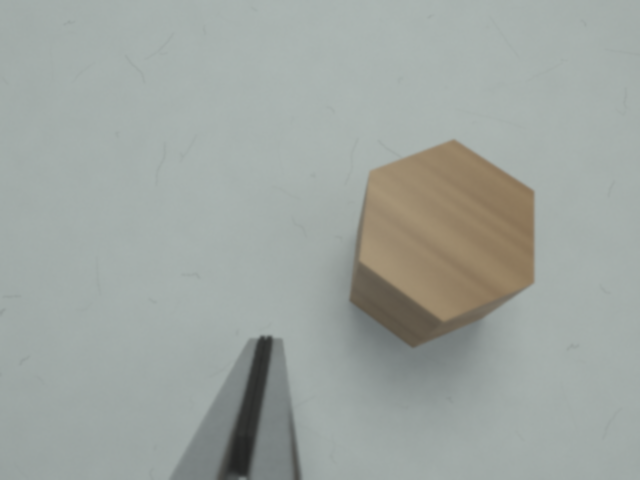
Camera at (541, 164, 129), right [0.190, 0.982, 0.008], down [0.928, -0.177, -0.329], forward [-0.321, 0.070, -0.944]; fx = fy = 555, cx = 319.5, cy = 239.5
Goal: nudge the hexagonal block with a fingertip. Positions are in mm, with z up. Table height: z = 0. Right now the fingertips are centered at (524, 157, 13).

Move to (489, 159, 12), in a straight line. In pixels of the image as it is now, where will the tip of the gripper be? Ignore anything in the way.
(249, 200)

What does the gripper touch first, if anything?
Nothing

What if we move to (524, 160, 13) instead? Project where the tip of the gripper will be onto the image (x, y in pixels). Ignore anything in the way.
(279, 349)

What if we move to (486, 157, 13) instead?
(240, 187)
